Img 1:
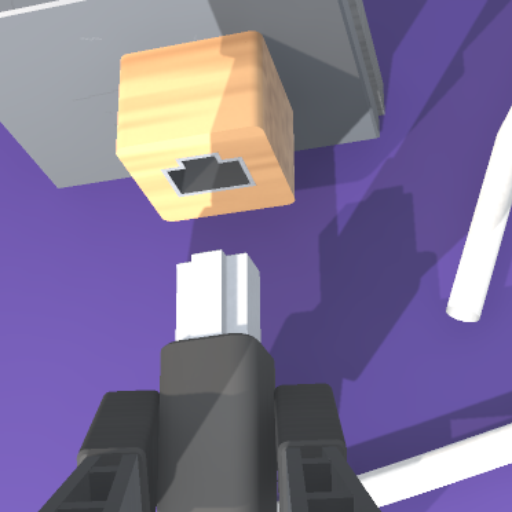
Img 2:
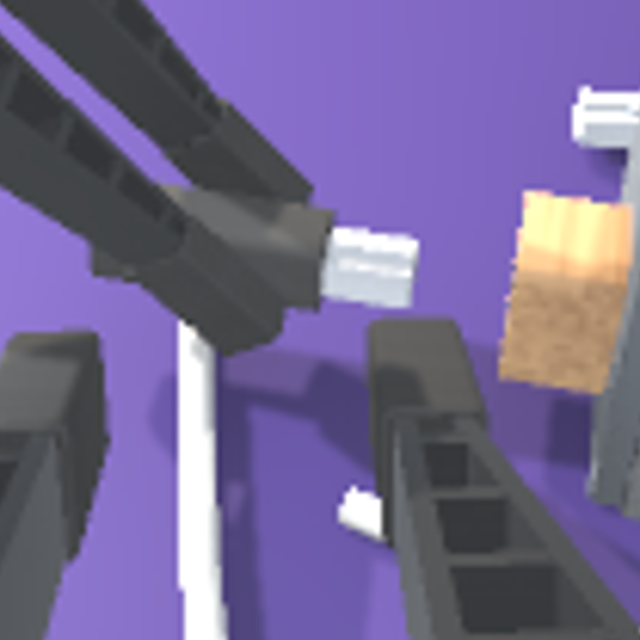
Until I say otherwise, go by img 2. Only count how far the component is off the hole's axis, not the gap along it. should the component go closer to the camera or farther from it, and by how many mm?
farther from the camera, 1.4 mm
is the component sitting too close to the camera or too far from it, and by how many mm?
too close to the camera, 1.4 mm
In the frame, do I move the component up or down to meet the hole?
up
